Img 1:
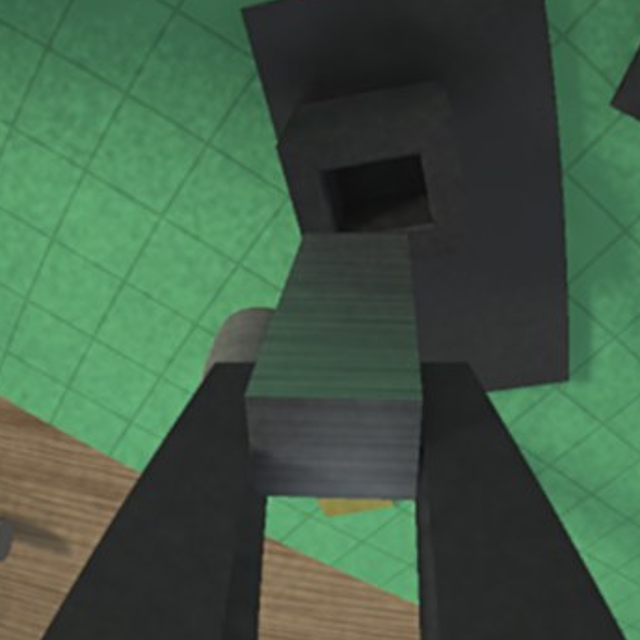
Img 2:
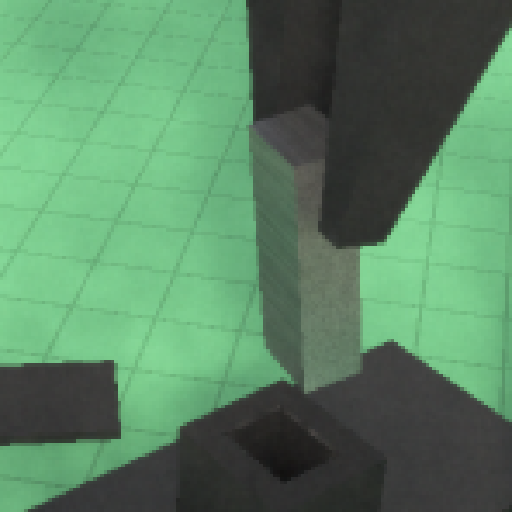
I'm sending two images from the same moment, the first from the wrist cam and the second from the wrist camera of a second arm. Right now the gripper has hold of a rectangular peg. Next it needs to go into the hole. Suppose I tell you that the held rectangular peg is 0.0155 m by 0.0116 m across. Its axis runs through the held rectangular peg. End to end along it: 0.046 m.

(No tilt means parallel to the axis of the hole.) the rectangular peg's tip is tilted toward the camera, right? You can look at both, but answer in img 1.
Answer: no
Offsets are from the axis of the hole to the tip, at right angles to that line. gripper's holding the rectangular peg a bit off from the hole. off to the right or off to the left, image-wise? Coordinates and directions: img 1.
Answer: to the left
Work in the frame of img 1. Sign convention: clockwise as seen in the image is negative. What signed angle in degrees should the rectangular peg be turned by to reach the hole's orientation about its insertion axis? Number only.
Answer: 11.9
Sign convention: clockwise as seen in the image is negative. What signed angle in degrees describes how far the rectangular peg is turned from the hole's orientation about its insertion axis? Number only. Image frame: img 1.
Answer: -11.9
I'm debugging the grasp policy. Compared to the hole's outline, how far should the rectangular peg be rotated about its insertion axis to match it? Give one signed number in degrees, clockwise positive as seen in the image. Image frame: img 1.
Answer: -11.9°
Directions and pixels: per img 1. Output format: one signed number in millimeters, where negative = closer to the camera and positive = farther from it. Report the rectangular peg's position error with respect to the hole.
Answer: 3.1
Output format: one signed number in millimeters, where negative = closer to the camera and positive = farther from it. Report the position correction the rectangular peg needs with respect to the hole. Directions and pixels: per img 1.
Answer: -3.1
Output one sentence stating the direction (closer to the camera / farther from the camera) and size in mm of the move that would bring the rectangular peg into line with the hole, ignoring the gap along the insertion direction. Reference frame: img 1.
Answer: Move it 3.1 mm closer to the camera.
